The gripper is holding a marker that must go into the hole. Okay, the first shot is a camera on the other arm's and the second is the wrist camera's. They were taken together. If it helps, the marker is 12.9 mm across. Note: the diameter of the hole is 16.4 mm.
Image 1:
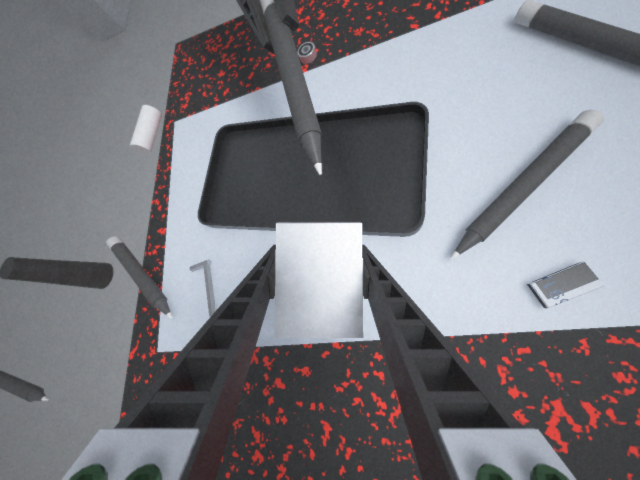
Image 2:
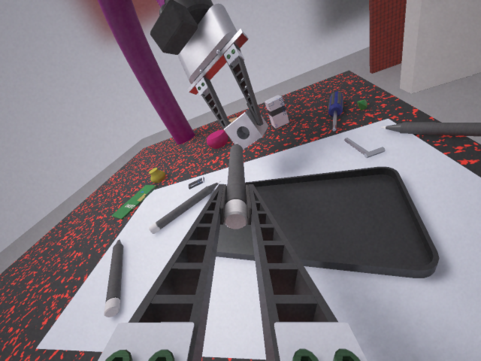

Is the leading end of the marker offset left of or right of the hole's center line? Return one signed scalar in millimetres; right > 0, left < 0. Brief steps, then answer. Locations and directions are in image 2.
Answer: Leading end at (236, 143), hole at (243, 133)
Gap along the axis ≈ 27.7 mm
Pushed straight in, it lands at (243, 135)
Its miss has a component of 0.3 px right
Scale that way ≈ 0.79 px/mm
Offset = 0.3 / 0.79 = 0.4 mm
=> 0.4
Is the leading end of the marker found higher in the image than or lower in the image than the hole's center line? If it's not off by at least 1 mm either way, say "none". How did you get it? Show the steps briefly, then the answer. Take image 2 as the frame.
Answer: Leading end at (236, 143), hole at (243, 133)
Gap along the axis ≈ 27.7 mm
Pushed straight in, it lands at (243, 135)
Its miss has a component of 2.4 px down in the image
Scale that way ≈ 0.79 px/mm
Offset = 2.4 / 0.79 = 3.0 mm
=> Lower
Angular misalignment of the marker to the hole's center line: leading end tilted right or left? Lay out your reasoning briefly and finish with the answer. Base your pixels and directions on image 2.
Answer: Leading end at (236, 143)
50 mm back along its center line: (236, 162)
If it were straight, that would be at (219, 163)
The difference has a component of 15.9 px right
At about 1.07 px/mm, that's 15.9 / 1.07 = 14.9 mm
Its back end leans asin(14.9 / 50) = 17° that way, so its leading end points left
=> Left
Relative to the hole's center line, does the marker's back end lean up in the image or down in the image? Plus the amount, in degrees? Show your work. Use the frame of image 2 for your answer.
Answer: Leading end at (236, 143)
50 mm back along its center line: (236, 162)
If it were straight, that would be at (219, 163)
The difference has a component of 1.7 px up in the image
At about 1.01 px/mm, that's 1.7 / 1.01 = 1.7 mm
Its back end leans asin(1.7 / 50) = 2° that way, so its leading end points down in the image
=> Up, 2 degrees
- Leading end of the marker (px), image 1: (320, 174)
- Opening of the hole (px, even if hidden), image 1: (317, 227)
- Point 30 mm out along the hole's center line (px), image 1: (317, 167)
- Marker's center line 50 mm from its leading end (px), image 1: (297, 95)
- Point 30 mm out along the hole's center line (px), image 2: (235, 141)
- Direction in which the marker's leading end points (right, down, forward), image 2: [-0.01, -0.51, 0.86]
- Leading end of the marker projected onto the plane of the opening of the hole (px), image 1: (320, 228)
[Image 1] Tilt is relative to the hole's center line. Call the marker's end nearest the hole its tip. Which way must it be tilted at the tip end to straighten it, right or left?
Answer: left
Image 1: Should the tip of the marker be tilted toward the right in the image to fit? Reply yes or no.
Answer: no
